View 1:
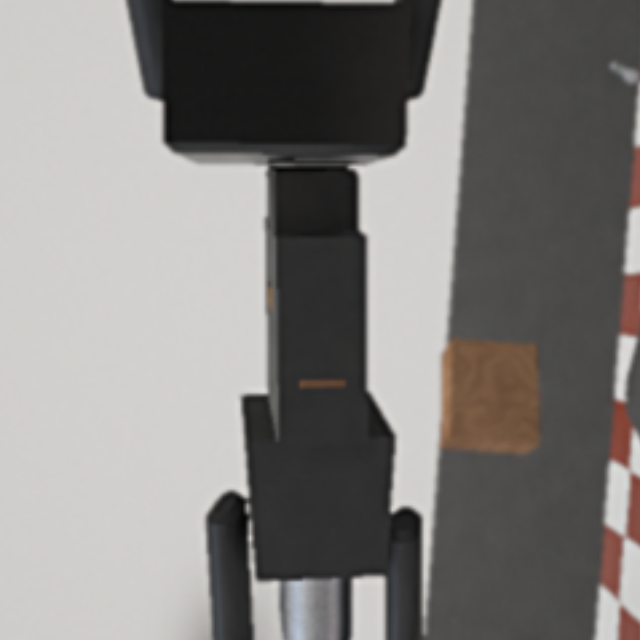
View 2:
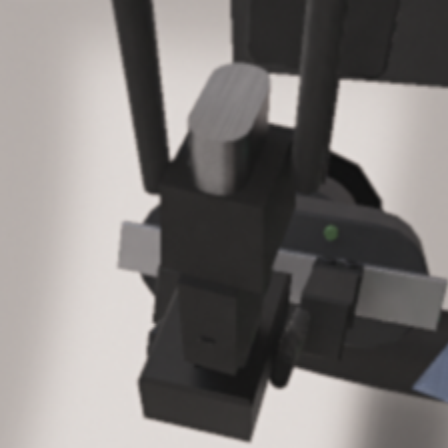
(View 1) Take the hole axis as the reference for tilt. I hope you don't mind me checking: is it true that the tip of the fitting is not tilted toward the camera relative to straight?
No
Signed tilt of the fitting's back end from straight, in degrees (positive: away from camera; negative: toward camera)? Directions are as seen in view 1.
+4°
